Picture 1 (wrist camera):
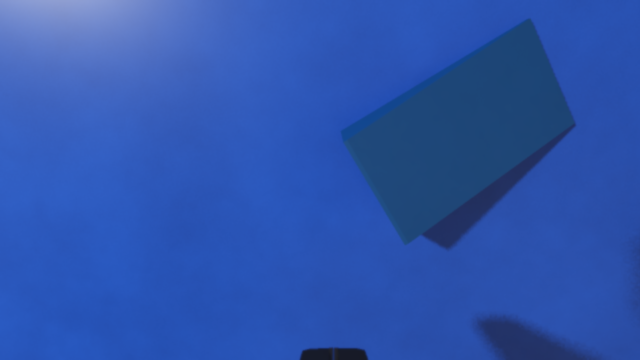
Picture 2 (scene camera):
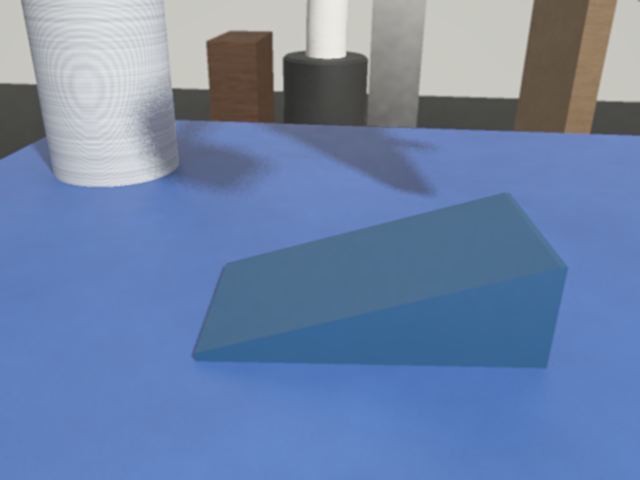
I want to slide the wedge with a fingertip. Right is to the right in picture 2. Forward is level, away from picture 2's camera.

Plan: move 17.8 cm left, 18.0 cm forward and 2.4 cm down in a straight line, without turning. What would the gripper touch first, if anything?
Nothing
